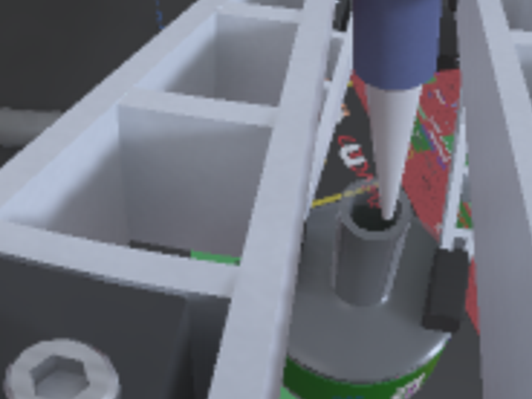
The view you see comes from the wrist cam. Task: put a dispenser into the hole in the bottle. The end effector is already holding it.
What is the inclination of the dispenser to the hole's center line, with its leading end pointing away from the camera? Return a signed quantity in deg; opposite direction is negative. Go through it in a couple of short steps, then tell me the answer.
If it were straight, the dispenser would be seen about 29° from end-on
It's seen about 43° from end-on
Its back end leans 43 - 29 = 14° farther from the camera, so its leading end points closer to the camera
=> -14
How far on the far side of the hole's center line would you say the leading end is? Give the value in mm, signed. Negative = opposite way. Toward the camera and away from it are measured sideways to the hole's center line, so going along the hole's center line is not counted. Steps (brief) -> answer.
Leading end at (387, 216), hole at (375, 208)
Gap along the axis ≈ 11.9 mm
Pushed straight in, it lands at (381, 243)
Its miss has a component of 33.2 px closer to the camera
Scale that way ≈ 4.26 px/mm
Offset = 33.2 / 4.26 = 7.8 mm
=> -7.8
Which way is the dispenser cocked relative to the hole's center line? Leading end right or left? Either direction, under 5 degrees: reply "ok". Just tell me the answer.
right
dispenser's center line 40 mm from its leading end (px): (395, 44)
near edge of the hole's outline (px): (370, 231)
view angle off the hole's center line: 30 degrees
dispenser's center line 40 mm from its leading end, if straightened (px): (414, 88)
